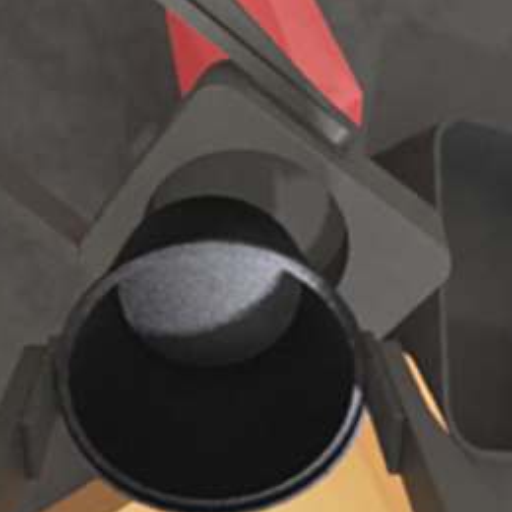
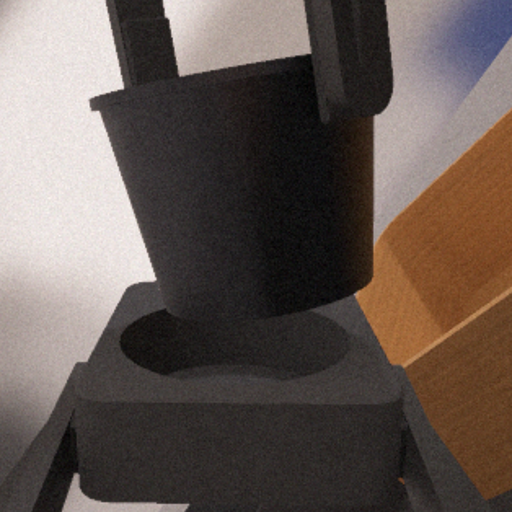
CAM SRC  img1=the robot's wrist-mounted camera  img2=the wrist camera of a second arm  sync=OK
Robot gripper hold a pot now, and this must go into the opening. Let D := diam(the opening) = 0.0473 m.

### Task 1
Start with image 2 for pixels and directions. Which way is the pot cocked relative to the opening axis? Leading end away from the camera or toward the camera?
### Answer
Toward
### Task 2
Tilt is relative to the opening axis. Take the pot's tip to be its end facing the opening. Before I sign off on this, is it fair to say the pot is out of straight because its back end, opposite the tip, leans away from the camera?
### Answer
Yes
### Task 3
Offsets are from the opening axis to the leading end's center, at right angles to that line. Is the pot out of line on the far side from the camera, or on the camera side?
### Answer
On the camera side, 2.6 mm.
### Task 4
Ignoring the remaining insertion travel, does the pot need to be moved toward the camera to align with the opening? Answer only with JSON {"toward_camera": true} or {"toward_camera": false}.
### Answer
{"toward_camera": false}
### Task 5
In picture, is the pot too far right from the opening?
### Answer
Yes
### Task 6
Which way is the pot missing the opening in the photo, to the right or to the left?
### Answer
It's missing it to the right.
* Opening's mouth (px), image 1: (243, 246)
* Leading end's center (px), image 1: (209, 285)
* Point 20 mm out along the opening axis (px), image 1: (233, 293)
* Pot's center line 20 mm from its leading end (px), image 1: (210, 329)
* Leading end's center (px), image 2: (267, 286)
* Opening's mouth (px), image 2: (234, 335)
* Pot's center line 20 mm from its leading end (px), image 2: (251, 187)
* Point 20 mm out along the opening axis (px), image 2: (234, 241)
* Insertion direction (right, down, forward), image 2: [0.00, 0.97, 0.24]
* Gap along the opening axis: 1.15 cm
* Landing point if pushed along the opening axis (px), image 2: (267, 340)
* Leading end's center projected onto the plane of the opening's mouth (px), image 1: (216, 258)
